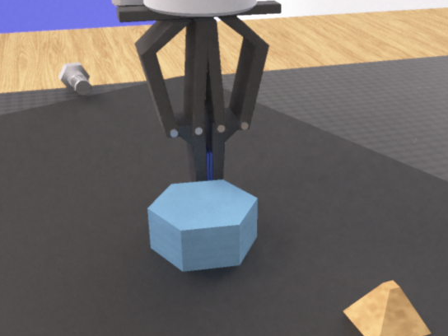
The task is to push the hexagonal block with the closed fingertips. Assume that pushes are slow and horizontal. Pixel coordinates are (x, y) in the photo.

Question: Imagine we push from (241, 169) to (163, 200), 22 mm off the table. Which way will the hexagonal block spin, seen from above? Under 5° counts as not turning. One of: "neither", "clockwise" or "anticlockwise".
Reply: anticlockwise
